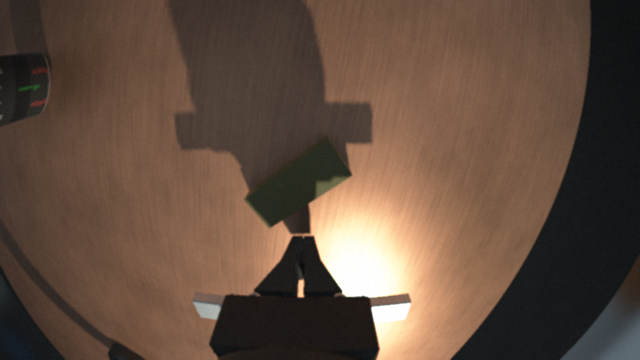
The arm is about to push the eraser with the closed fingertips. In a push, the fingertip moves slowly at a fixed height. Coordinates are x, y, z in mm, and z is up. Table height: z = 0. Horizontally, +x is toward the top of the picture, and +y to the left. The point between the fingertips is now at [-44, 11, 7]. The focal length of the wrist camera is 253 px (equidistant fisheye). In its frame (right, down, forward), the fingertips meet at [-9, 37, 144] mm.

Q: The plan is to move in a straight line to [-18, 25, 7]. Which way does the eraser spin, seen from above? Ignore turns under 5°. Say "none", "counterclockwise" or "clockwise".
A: clockwise

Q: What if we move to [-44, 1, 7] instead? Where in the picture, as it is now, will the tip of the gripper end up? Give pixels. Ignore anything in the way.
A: [322, 243]
